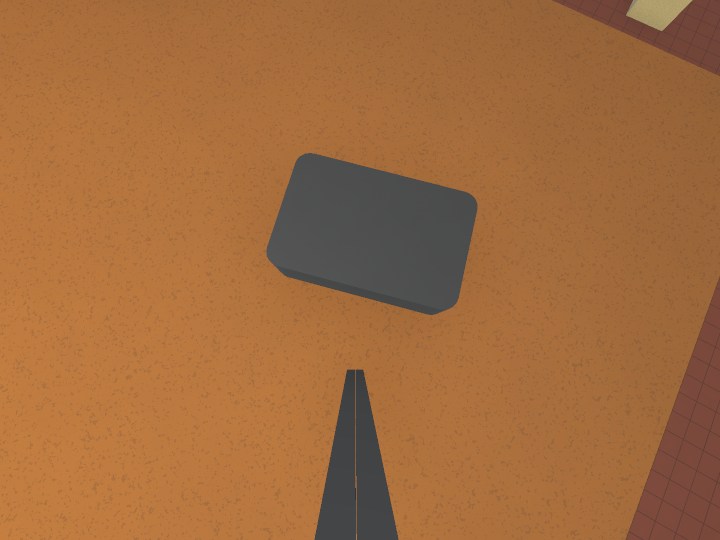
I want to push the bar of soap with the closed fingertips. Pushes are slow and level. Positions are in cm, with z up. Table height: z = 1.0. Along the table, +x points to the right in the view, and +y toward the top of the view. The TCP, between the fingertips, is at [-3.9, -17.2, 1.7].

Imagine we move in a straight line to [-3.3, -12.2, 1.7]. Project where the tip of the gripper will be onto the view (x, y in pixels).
[368, 265]

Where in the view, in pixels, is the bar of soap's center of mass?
[372, 236]

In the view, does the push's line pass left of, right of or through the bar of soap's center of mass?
Through it

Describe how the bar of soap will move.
It slides along with almost no turn.
